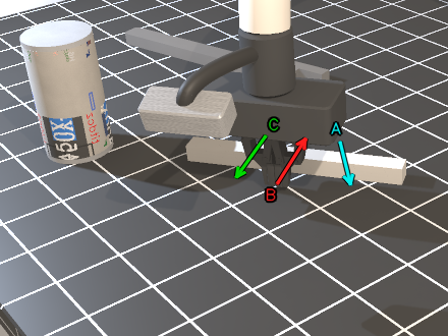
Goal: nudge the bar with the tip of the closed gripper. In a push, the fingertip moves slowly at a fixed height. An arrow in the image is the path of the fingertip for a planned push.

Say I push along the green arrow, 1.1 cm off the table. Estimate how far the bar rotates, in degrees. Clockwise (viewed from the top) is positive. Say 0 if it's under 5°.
-32

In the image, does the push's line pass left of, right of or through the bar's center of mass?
Left of it

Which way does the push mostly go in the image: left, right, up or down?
down

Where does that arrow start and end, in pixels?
From (265, 136) to (236, 176)
